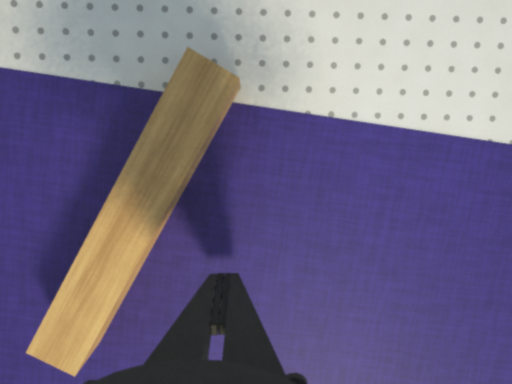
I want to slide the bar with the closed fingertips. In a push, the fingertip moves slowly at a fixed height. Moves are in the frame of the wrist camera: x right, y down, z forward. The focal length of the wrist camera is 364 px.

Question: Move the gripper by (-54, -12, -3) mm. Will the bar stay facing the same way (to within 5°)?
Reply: No
